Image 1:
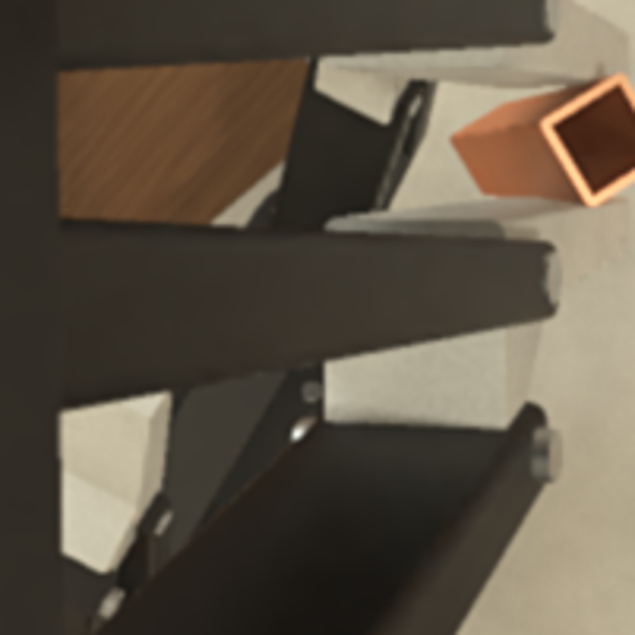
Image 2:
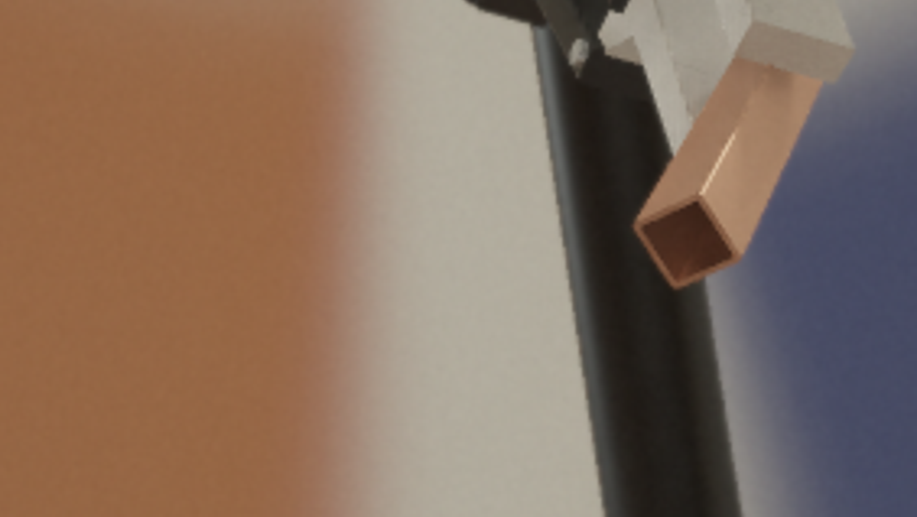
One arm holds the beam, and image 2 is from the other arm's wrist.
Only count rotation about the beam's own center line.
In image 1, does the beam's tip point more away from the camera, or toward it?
away

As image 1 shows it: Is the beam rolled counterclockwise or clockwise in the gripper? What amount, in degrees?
31.1 degrees counterclockwise

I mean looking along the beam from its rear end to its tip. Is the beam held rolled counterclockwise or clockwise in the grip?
counterclockwise

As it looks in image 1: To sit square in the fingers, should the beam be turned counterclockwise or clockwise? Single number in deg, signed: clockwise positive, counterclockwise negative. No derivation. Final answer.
31.1

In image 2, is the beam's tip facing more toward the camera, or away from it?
toward

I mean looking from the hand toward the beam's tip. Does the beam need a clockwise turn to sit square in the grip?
yes
